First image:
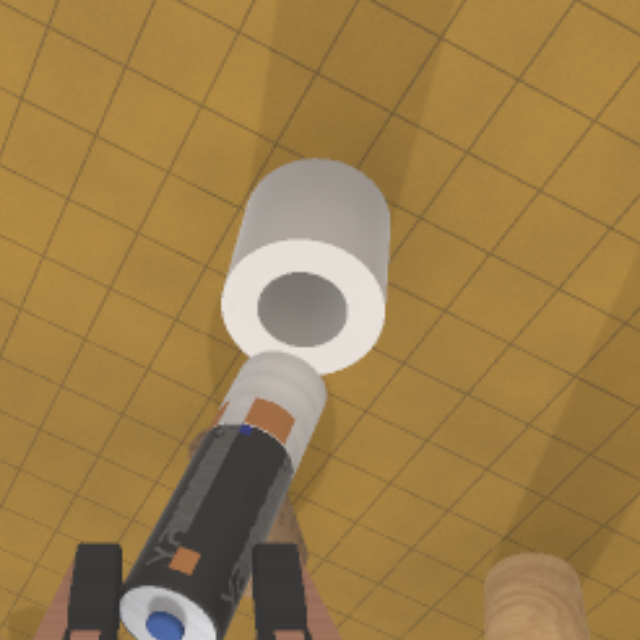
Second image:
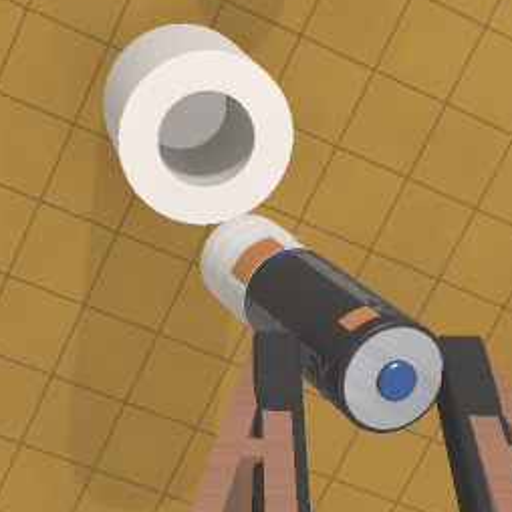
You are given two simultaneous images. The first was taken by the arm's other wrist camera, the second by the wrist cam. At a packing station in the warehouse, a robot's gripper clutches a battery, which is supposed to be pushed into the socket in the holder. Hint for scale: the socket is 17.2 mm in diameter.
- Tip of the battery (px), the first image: [282, 386]
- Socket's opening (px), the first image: [302, 310]
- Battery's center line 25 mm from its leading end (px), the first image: [231, 491]
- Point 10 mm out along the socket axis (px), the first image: [296, 341]
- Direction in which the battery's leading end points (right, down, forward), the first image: [0.35, -0.60, 0.72]
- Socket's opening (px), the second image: [206, 139]
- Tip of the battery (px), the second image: [244, 259]
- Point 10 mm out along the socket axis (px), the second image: [215, 152]
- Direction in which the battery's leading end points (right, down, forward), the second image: [-0.32, -0.32, 0.89]
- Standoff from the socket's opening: 0.0370 m
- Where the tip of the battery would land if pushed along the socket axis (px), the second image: [207, 196]
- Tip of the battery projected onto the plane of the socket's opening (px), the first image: [304, 264]
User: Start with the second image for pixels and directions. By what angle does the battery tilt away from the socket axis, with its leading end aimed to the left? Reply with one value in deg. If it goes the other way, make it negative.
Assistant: +10
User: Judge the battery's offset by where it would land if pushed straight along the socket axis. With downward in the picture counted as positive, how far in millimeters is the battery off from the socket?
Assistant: +10.3 mm
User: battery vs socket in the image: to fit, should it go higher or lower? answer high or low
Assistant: high
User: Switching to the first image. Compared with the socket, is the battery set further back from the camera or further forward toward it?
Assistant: Further forward
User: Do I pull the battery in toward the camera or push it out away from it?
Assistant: Push it out away from the camera, 10.2 mm.
